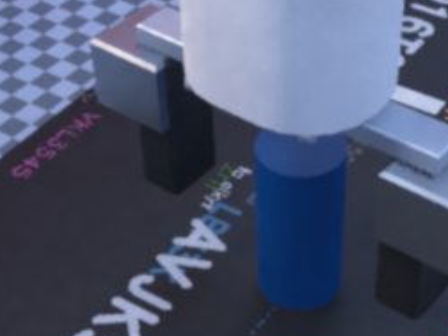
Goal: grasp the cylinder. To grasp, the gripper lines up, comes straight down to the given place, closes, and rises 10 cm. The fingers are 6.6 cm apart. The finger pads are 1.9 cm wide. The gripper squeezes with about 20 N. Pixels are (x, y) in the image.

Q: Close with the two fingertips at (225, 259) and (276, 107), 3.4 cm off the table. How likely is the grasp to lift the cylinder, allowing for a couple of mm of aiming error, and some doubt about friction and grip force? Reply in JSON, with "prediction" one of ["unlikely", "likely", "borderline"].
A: {"prediction": "borderline"}
